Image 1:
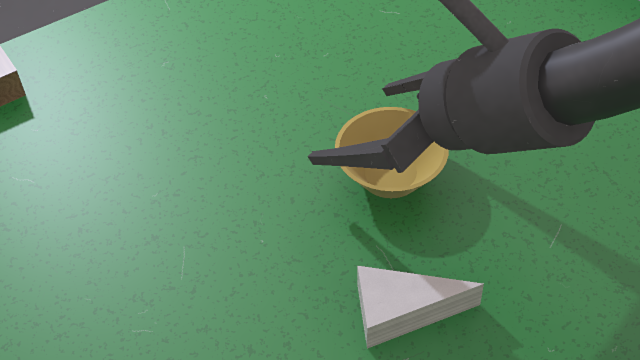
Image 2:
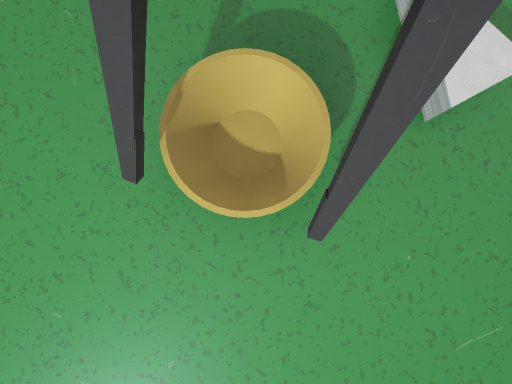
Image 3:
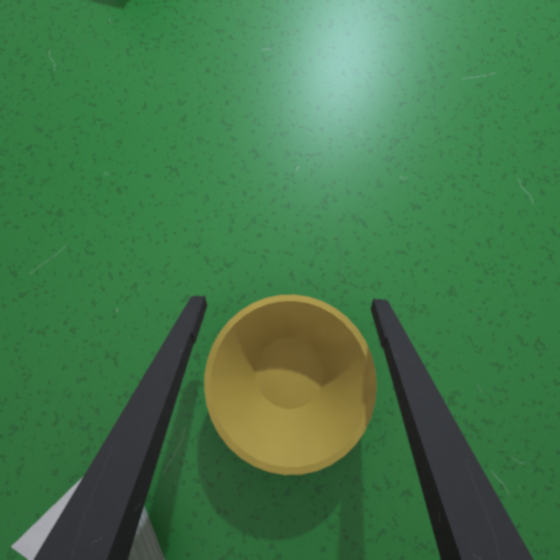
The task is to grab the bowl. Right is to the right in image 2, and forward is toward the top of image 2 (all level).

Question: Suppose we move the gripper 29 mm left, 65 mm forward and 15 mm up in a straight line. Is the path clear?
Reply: Yes.
